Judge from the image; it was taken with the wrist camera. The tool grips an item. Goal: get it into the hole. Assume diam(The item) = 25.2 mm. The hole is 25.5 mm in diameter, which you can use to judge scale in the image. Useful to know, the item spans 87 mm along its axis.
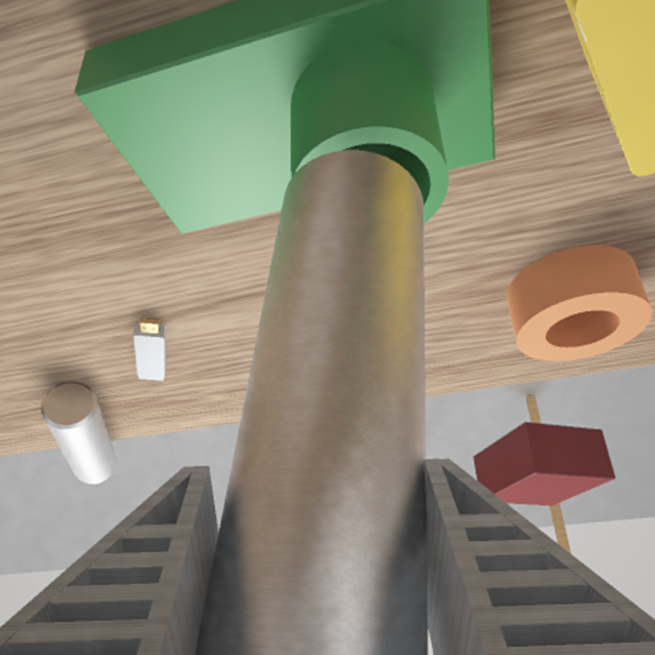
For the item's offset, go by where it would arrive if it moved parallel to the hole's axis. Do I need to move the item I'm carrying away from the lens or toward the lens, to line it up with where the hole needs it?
I need to move it away from the lens.
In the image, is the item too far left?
Yes
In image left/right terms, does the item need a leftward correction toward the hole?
No
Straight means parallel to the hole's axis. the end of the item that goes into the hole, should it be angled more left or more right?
left
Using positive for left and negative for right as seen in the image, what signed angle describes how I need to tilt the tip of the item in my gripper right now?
6°
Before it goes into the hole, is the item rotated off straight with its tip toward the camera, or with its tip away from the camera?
It's rotated with its tip away from the camera.
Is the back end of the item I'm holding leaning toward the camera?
Yes.
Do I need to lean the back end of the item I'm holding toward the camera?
No.
